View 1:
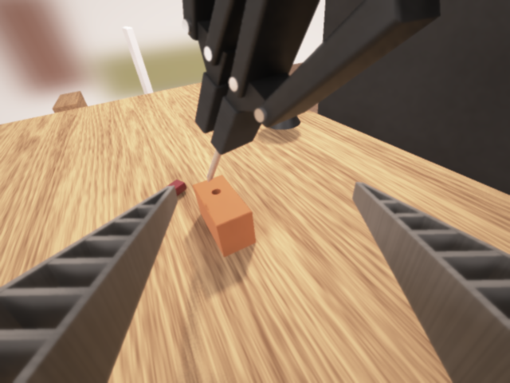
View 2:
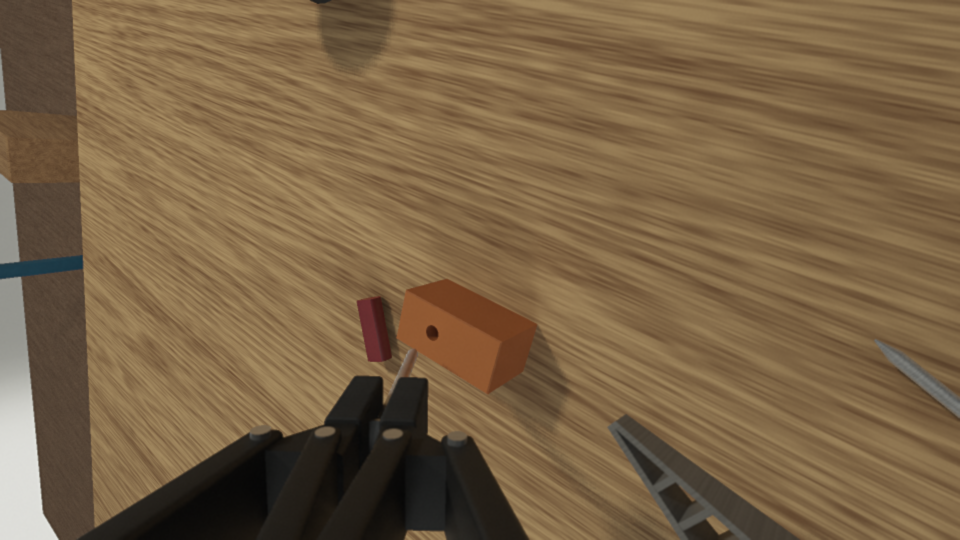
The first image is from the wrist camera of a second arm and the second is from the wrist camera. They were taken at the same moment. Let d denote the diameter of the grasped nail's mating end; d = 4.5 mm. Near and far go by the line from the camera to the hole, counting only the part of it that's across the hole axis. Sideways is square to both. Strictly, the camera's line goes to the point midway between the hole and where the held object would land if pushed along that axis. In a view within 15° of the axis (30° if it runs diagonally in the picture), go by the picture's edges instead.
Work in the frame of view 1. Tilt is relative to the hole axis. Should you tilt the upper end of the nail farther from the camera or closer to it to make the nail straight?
farther
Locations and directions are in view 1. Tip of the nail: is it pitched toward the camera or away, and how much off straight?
Away, 30°
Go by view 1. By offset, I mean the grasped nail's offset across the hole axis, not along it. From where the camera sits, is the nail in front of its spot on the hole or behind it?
in front
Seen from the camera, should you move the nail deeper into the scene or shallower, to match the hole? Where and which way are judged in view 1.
Deeper
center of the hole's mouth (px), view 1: [216, 191]
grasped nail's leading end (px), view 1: [208, 181]
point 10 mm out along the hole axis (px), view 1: [213, 180]
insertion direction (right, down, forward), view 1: [0.09, 0.79, 0.60]
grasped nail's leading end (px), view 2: [414, 348]
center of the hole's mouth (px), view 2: [432, 333]
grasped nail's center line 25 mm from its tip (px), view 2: [405, 370]
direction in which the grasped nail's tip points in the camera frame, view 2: [0.00, -0.17, 0.99]
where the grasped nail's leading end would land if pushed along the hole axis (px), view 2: [431, 342]
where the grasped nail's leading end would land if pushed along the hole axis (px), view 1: [211, 194]
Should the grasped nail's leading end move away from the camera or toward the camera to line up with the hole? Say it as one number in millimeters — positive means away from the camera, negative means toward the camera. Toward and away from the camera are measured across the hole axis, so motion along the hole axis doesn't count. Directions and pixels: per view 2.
-2.4
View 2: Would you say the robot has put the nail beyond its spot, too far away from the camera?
Yes
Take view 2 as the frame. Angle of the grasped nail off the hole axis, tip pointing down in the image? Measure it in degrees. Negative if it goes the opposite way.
-14
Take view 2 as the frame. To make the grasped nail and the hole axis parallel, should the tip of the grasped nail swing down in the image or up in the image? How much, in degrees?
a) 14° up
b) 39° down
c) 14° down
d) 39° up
c
